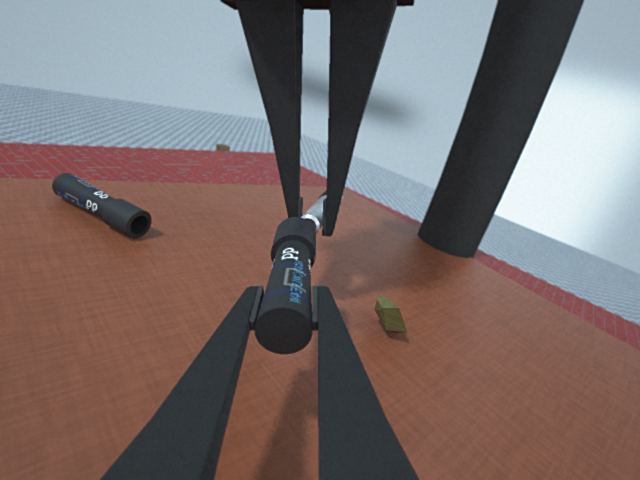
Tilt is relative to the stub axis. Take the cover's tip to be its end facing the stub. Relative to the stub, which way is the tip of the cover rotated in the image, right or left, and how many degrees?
Left, 12 degrees
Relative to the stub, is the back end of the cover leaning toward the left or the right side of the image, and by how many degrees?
Toward the right side, 12 degrees
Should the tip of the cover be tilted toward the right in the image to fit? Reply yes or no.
yes
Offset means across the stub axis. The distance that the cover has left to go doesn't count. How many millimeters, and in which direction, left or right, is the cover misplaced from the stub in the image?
2 mm, left
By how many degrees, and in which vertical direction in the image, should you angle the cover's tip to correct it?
6° down
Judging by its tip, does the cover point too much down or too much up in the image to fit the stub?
up
